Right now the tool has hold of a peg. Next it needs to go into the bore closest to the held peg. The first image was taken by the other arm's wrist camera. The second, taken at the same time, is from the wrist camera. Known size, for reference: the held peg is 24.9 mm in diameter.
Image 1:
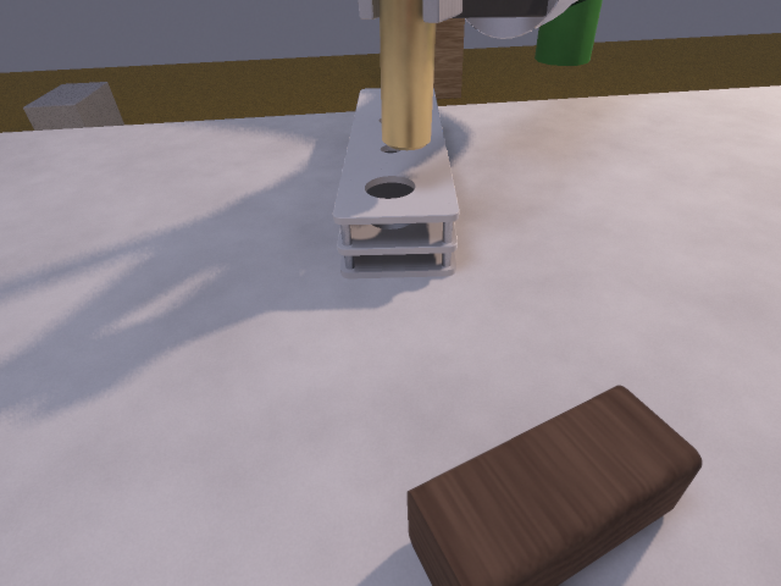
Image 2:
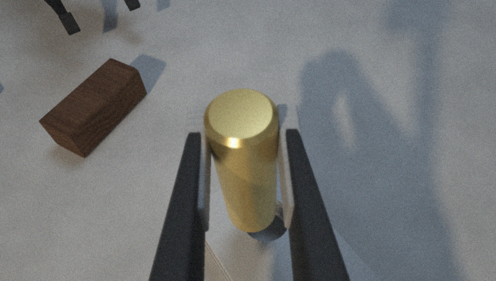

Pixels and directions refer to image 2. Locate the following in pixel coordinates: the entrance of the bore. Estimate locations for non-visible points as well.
(265, 218)
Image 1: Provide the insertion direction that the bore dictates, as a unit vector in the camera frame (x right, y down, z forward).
[0.02, 0.78, 0.63]
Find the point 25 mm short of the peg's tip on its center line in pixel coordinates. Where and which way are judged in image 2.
(249, 188)
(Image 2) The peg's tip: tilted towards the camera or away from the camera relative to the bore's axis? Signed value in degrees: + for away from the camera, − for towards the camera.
2
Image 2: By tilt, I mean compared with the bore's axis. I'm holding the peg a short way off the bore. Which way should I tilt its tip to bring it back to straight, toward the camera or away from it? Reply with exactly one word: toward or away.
toward
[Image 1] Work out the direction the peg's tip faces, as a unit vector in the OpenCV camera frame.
[-0.01, 0.78, 0.62]
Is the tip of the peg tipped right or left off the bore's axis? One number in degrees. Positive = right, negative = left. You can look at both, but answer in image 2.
1
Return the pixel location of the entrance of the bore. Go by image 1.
(390, 186)
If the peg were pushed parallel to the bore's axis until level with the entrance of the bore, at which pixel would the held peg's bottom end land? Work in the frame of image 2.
(252, 228)
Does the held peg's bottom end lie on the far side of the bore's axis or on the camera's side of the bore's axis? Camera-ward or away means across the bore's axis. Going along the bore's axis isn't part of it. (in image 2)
Camera's side
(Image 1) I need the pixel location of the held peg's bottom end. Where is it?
(406, 142)
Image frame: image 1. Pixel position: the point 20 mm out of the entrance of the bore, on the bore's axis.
(388, 151)
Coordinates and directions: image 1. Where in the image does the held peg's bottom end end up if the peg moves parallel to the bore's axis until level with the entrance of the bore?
(407, 186)
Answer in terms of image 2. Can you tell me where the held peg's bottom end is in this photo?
(252, 210)
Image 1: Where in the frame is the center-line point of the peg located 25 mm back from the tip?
(407, 91)
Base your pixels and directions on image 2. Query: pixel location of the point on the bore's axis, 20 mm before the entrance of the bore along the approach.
(266, 203)
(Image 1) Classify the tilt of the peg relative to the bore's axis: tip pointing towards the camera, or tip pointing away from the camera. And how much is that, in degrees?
0°
